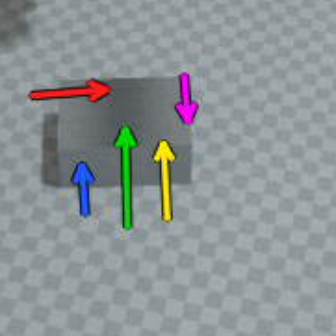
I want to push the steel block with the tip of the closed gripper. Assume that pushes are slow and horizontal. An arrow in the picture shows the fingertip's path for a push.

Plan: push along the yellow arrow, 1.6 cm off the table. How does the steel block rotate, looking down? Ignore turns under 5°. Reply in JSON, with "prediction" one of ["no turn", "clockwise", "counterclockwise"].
{"prediction": "counterclockwise"}
